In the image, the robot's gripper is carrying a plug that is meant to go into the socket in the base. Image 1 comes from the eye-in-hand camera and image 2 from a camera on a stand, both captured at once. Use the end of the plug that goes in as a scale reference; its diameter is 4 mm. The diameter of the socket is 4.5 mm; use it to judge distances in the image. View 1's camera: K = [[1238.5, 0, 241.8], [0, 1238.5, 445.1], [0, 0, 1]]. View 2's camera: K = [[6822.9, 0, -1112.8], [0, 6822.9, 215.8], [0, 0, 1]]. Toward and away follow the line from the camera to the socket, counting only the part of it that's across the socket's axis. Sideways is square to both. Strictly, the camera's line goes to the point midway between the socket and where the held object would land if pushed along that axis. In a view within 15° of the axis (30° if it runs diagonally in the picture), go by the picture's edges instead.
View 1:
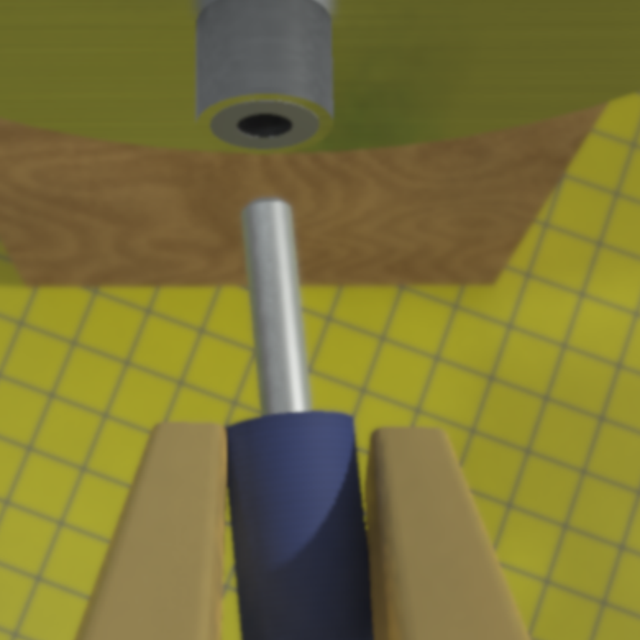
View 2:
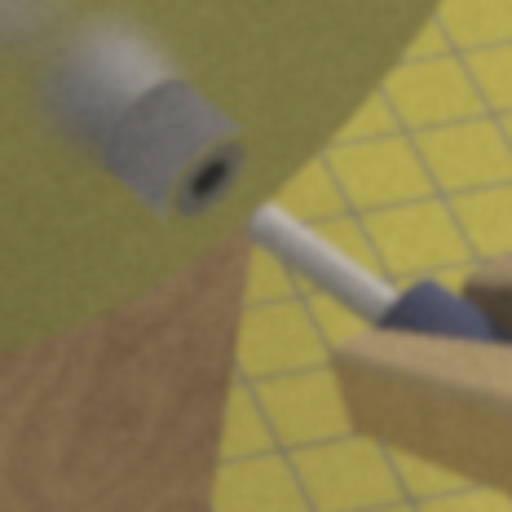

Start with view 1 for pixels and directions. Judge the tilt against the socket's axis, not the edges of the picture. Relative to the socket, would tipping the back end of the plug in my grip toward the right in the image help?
No
